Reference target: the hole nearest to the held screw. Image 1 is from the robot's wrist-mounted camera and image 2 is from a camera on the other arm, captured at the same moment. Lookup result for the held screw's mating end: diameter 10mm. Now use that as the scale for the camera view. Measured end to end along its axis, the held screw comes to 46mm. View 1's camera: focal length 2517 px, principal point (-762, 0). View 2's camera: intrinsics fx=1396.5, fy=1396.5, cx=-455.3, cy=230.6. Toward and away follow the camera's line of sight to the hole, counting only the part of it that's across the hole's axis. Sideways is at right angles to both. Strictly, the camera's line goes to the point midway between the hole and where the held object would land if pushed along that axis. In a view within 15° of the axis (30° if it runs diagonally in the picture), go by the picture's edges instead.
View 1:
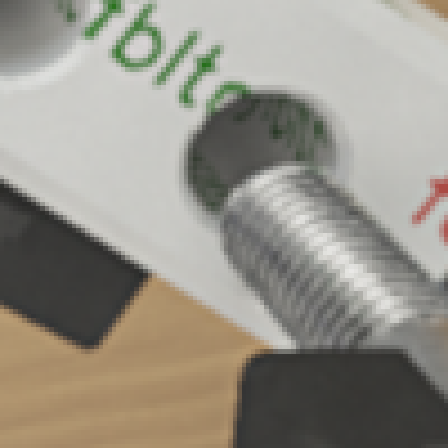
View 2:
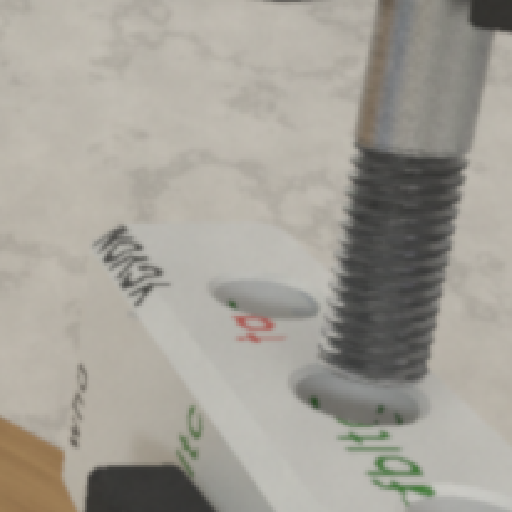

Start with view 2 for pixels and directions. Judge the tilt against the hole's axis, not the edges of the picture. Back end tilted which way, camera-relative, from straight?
Away from the camera.
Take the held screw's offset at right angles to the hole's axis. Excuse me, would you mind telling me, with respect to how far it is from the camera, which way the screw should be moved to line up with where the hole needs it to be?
Nearer the camera
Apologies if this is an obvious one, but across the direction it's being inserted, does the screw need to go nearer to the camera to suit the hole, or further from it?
nearer
